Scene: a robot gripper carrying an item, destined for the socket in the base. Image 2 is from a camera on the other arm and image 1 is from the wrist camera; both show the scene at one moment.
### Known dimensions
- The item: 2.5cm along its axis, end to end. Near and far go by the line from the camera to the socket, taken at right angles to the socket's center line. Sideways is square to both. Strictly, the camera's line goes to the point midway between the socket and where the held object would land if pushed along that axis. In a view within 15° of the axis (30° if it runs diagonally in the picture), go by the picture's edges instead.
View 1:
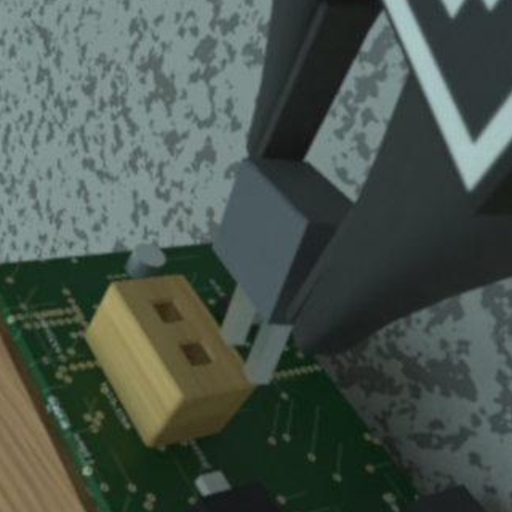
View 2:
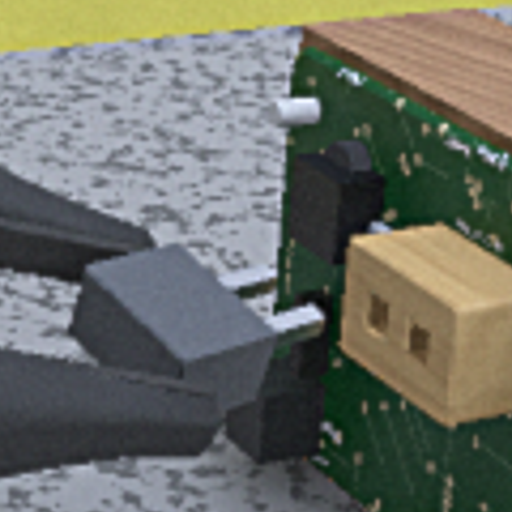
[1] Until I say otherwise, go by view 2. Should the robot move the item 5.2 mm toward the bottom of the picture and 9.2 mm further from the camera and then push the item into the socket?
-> No. That move goes the wrong way. Tilt the item's rear end 5.3° toward the top of the picture and 13.0° further from the camera, pivoting on its tip. Roll it 16.2° anticlockwise, as seen from its rear end. Shift the item 5.2 mm toward the bottom of the picture and 9.2 mm nearer to the camera. Then guide it straight in.
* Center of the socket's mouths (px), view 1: x=183, y=330
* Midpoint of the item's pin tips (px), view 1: x=242, y=357
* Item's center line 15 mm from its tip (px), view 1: x=281, y=260
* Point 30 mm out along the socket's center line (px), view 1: x=288, y=168
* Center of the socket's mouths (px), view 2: x=395, y=330
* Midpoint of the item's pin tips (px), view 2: x=291, y=298
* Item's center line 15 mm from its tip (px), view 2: x=191, y=327
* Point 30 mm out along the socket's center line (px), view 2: x=149, y=372
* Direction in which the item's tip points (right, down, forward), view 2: [0.80, -0.20, 0.57]
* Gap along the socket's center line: 6.9 mm
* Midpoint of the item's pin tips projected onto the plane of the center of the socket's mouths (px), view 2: x=344, y=290
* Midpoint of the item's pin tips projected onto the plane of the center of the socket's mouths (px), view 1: x=219, y=389
